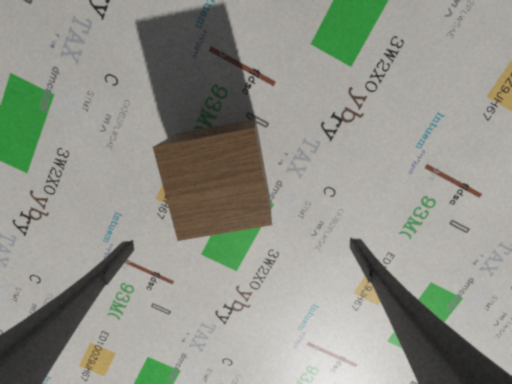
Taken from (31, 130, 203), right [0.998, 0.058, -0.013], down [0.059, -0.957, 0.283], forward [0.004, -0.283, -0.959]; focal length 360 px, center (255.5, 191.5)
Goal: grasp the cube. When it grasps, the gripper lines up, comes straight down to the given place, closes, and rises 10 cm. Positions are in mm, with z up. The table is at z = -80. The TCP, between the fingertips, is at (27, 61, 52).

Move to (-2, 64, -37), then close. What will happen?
It's held firmly, and lifts cleanly.

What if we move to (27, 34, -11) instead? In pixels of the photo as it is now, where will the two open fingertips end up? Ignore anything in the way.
(168, 242) and (321, 240)

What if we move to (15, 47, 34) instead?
(123, 254) and (315, 251)
